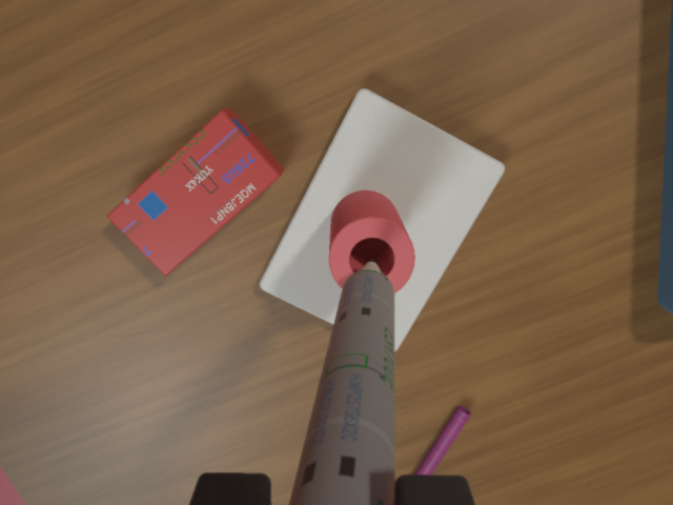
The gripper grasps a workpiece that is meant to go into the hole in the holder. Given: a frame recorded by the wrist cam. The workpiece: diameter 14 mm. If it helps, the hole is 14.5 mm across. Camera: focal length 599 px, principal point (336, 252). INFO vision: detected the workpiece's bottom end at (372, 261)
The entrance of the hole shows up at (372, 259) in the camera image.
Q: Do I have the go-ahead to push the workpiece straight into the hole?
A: No. Tilt the workpiece's rear end 5 degrees right, pivoting on its leading end. Then guide it straight in.

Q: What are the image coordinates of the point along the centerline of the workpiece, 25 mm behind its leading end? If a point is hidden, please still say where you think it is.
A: (368, 287)

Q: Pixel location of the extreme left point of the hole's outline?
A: (349, 264)

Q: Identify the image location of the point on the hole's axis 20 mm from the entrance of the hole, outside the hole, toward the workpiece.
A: (375, 279)

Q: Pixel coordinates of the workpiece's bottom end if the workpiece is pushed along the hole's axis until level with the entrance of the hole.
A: (371, 259)

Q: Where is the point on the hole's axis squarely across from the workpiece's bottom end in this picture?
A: (372, 261)
